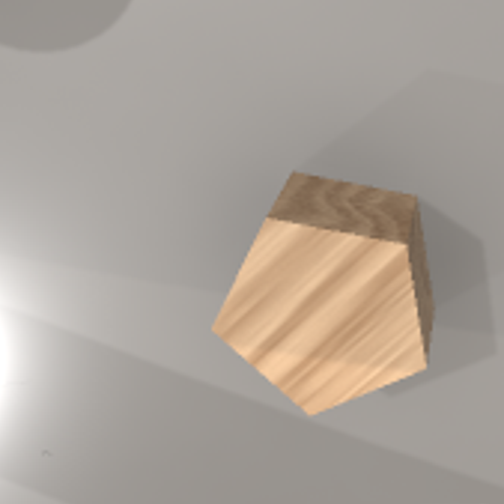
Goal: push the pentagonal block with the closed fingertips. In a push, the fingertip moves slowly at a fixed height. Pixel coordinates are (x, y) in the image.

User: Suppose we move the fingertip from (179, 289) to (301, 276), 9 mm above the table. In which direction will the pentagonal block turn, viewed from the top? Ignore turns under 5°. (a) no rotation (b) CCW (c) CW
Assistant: a
